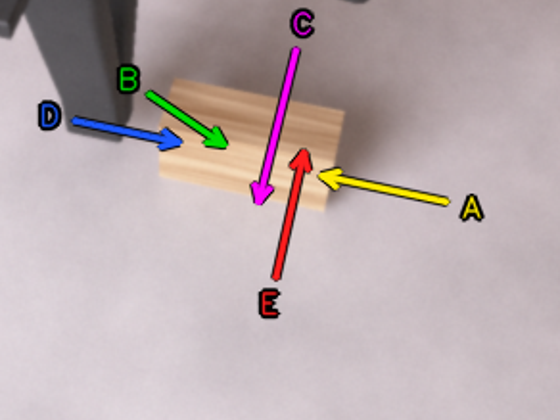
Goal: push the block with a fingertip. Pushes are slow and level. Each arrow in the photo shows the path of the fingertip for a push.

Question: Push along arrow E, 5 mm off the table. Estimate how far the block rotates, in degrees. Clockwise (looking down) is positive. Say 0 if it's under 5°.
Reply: -49

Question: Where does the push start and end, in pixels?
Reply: From (276, 277) to (303, 152)
